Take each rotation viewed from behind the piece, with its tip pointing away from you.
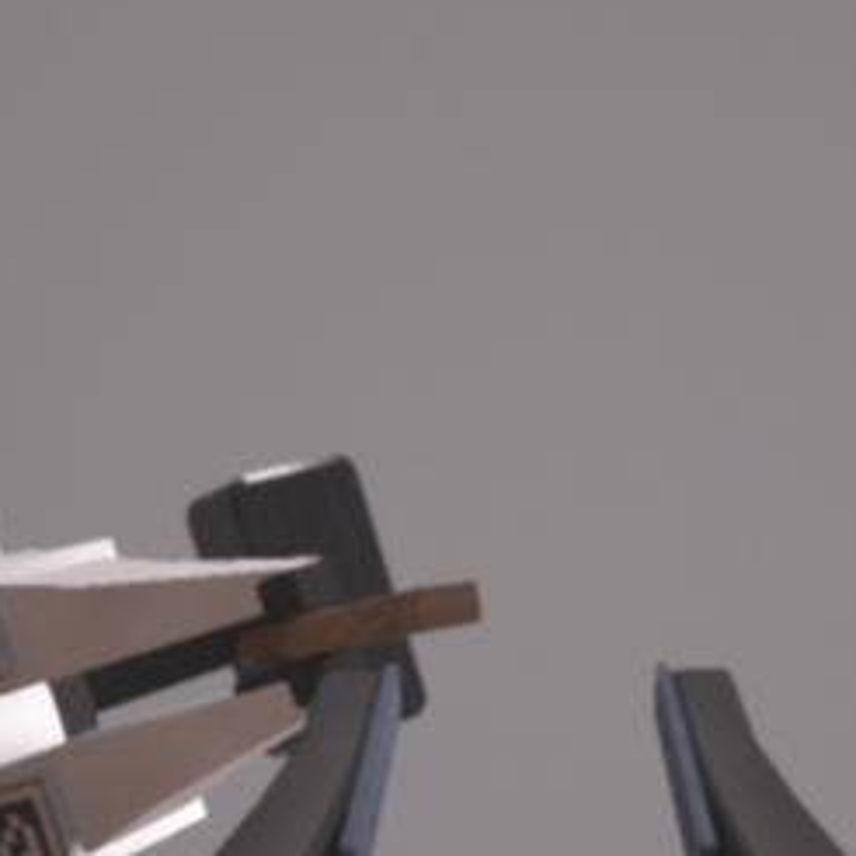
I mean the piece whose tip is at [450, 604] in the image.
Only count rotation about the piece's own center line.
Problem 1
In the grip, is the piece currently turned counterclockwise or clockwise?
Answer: Counterclockwise
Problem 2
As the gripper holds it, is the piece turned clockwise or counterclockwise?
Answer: Counterclockwise
